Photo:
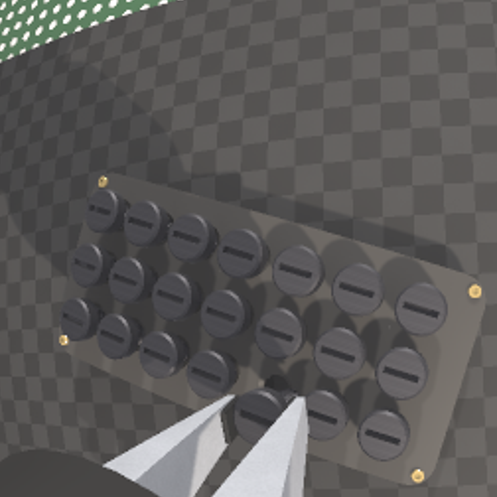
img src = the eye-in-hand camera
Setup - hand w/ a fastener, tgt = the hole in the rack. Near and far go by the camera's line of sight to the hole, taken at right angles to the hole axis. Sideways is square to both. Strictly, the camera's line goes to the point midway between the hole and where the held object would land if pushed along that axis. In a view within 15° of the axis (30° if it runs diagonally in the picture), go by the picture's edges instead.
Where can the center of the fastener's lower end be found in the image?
(289, 400)
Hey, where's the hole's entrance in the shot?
(275, 389)
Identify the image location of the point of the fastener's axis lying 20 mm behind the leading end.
(273, 410)
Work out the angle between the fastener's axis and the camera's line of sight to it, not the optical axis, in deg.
21
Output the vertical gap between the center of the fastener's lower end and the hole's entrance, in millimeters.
3.7
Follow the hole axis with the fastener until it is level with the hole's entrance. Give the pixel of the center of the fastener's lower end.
(292, 398)
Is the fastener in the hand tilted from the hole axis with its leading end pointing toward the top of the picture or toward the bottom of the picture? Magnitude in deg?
0°
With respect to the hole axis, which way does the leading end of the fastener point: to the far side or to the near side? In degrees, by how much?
0°
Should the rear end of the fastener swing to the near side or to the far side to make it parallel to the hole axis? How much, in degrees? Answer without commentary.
0°
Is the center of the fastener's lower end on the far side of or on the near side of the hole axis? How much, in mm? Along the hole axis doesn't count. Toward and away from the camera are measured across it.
5.0 mm to the near side
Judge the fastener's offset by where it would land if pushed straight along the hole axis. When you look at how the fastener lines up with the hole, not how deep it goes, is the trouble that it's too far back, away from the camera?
No
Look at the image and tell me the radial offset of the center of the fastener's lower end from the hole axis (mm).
8.3
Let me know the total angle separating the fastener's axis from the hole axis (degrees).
0
